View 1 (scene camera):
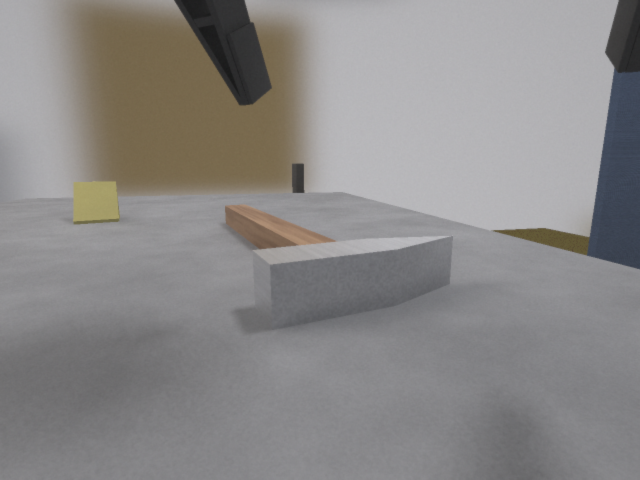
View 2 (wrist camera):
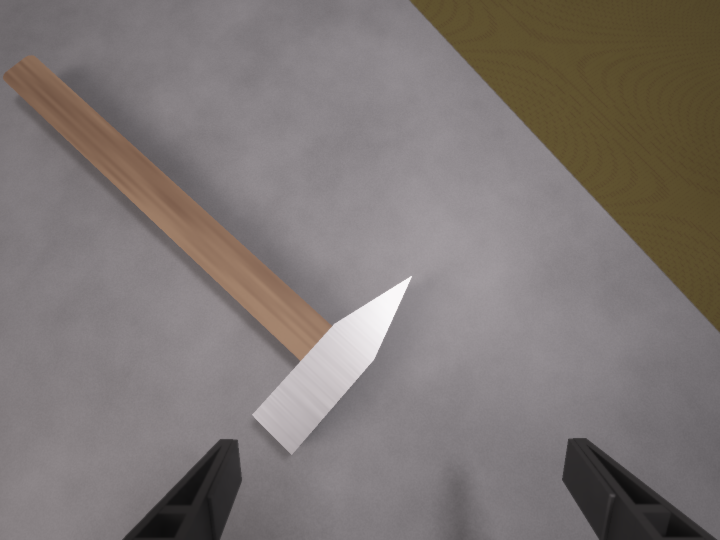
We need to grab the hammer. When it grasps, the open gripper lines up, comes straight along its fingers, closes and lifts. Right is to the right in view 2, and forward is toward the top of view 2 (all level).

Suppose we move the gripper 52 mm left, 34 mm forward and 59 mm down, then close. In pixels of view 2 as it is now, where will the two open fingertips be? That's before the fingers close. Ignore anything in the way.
(165, 346) and (365, 345)

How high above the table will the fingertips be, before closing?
14 mm

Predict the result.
A finger hits the hammer on the way in.
